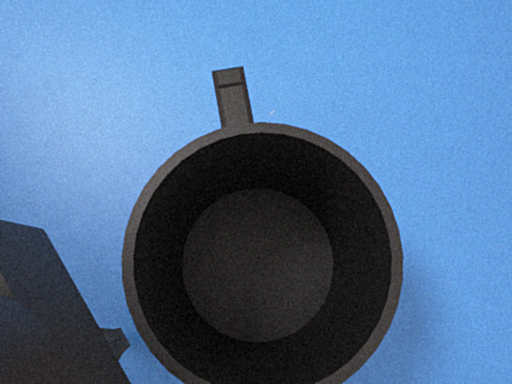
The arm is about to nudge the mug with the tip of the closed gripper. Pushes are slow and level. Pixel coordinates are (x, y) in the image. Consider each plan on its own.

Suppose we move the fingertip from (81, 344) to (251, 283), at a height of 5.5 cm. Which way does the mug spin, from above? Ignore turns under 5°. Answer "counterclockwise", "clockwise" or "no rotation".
counterclockwise

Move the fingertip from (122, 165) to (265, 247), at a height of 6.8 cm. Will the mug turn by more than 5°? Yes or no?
No

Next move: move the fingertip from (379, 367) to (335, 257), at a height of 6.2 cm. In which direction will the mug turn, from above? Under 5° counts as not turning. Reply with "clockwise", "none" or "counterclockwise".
counterclockwise
